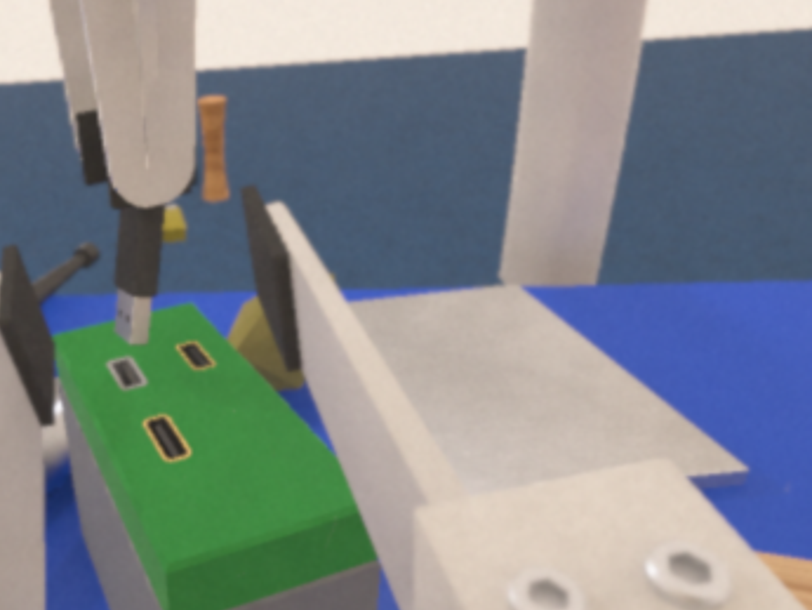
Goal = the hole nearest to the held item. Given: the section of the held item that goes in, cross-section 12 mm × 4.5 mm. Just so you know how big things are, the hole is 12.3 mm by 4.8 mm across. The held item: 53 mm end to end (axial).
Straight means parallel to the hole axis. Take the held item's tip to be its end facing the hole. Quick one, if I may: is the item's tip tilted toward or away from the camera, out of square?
Toward
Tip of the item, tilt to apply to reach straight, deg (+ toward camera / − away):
-15°
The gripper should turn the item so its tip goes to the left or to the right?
So the tip goes to the right.
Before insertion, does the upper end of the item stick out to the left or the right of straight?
right
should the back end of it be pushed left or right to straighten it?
left
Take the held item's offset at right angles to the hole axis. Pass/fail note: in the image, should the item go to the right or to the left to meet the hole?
To the left
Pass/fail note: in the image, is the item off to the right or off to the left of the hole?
Off to the right
